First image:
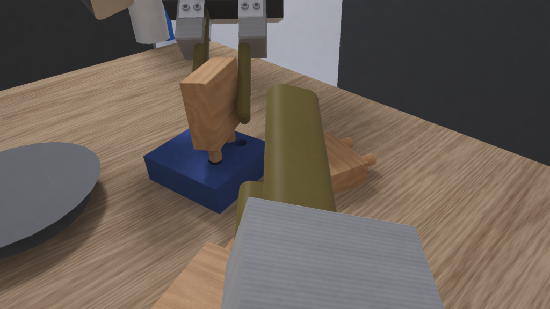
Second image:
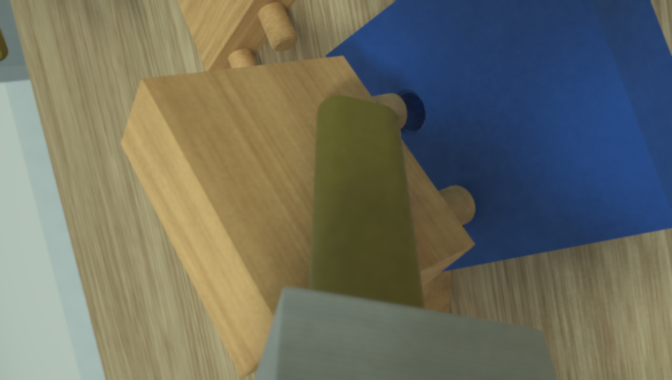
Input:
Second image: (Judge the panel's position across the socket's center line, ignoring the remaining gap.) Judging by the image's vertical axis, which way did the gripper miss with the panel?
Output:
Up
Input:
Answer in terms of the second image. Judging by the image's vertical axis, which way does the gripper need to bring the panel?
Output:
Down
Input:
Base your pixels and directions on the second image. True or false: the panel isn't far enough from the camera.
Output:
True
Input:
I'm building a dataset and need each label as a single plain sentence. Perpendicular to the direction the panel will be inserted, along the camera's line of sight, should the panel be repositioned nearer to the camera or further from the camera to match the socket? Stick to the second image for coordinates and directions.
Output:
It should be repositioned further from the camera.
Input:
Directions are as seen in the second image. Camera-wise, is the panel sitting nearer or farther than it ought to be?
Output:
nearer
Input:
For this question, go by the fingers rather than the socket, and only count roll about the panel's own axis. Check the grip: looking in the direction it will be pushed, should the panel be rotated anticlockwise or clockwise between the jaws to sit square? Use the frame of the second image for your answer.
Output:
It should be rotated anticlockwise between the jaws.
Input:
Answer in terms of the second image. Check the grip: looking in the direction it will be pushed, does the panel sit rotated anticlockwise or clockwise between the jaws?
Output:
It sits rotated clockwise between the jaws.
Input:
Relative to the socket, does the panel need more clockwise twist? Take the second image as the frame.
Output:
Yes.
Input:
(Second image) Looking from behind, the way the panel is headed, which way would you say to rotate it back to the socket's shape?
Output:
Clockwise.
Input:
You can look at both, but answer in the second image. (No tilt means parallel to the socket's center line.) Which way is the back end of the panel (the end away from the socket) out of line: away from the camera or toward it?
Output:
Toward it
